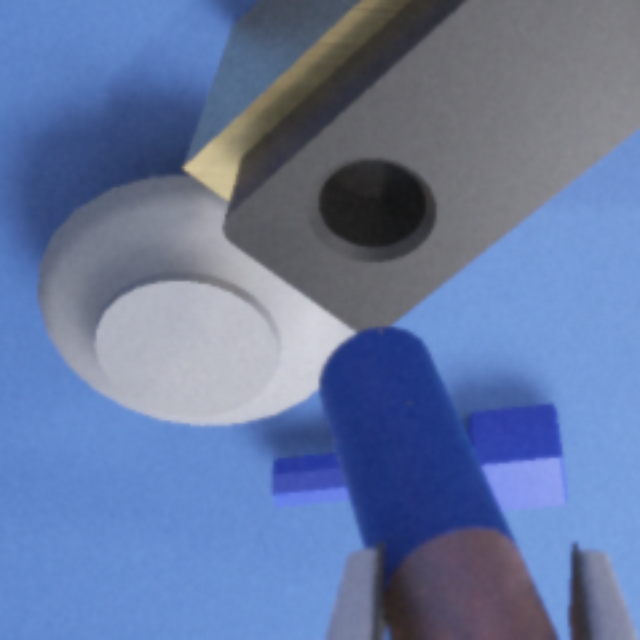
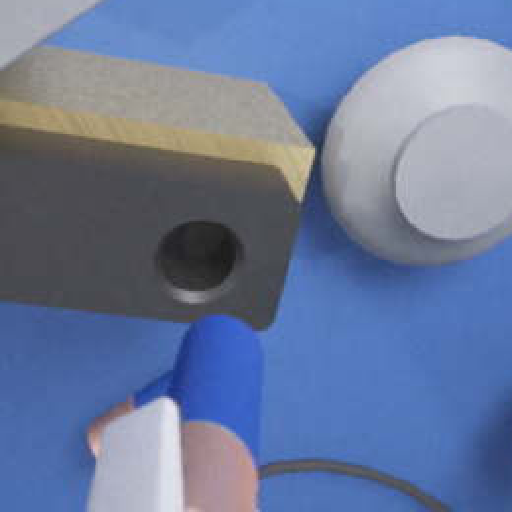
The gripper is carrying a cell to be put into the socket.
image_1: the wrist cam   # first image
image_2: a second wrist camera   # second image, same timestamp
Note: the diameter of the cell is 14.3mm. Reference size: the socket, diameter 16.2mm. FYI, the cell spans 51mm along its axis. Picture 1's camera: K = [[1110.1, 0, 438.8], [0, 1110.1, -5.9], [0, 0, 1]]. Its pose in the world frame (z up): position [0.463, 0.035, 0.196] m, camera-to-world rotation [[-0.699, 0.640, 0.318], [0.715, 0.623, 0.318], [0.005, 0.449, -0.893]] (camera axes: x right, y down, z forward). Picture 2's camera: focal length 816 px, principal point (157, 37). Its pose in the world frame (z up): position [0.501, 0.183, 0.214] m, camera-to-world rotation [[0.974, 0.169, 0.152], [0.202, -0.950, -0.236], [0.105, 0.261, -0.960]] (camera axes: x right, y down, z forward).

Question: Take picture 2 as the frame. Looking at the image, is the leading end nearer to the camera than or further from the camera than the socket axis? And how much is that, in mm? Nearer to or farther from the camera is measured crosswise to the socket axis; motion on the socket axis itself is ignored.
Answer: 2 mm nearer

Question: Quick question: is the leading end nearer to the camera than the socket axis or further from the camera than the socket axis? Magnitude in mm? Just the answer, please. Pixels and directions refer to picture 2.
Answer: 2 mm nearer

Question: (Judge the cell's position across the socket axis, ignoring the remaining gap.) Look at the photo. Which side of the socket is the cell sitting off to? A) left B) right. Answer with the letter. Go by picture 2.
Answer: A

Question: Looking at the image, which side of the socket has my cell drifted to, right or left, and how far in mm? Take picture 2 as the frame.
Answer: Left, 1 mm

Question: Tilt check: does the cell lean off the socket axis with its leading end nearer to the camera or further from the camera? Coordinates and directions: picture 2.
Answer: further

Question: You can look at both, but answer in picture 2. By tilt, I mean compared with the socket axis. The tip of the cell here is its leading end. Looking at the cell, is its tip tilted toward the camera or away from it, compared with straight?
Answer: away

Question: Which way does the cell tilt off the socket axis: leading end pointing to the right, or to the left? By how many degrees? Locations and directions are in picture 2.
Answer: 12° right

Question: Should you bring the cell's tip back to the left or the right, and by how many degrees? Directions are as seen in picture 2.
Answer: The left, 12°
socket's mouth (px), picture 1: (371, 211)
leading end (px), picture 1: (375, 374)
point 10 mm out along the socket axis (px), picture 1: (368, 255)
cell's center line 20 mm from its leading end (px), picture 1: (419, 492)
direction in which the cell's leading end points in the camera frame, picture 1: [-0.28, -0.32, 0.91]
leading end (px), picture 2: (221, 354)
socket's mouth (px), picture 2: (199, 262)
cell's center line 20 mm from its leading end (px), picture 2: (210, 420)
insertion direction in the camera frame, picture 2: [-0.10, -0.26, 0.96]
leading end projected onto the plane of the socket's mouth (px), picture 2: (193, 255)
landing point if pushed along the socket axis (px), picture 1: (385, 210)
